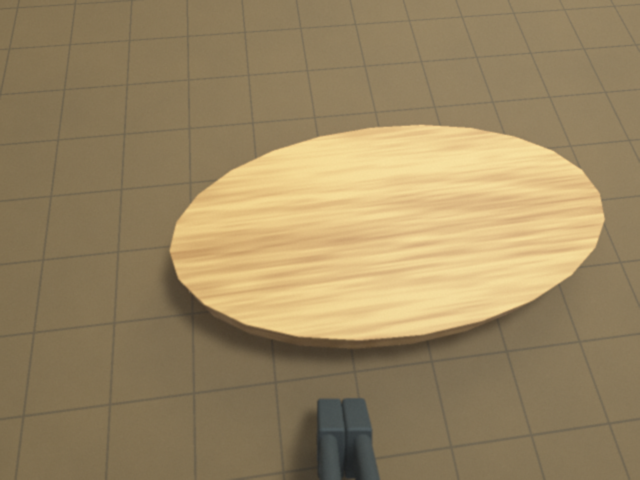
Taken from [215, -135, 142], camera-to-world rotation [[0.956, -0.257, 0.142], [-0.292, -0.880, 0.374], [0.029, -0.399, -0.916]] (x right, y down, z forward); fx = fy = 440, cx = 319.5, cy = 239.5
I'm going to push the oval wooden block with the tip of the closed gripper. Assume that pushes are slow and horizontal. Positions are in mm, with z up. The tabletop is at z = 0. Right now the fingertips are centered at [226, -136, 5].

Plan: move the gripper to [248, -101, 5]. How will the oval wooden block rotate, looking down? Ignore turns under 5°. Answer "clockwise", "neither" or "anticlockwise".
neither

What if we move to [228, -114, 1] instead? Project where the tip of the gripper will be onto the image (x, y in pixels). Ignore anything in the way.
[325, 348]
